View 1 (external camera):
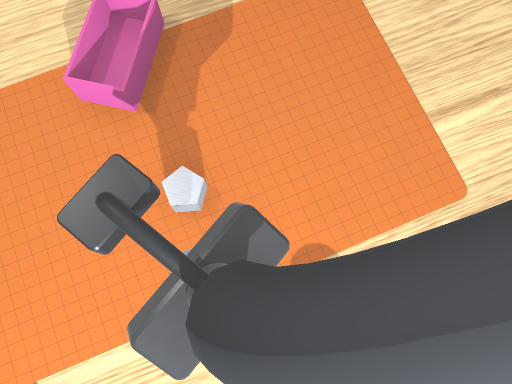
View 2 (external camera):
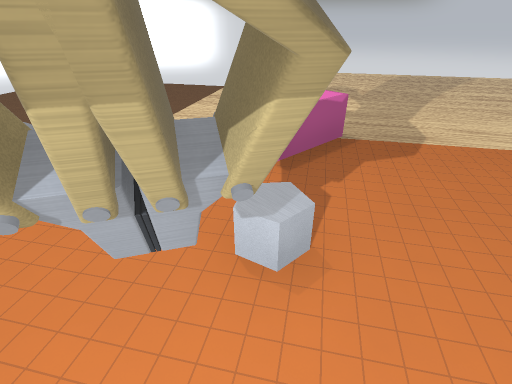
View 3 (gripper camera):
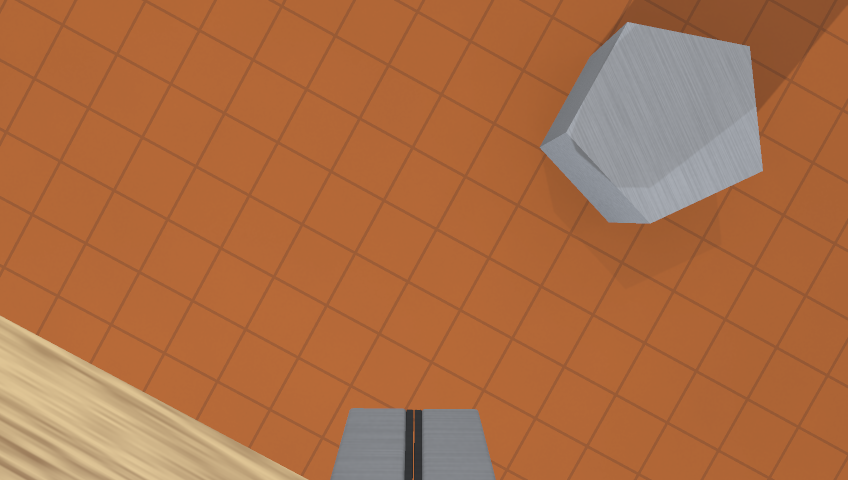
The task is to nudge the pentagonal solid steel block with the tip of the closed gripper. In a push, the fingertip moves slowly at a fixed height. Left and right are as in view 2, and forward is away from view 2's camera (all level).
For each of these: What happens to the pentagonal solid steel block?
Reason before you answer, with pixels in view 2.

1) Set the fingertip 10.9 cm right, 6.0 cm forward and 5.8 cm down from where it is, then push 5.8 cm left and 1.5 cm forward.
Center of mass: (271, 222)
Path: (395, 244) to (290, 228)
The line of the push goes through the center of mass.
That leaves almost no lever to turn it.
Answer: It slides along with almost no turn.
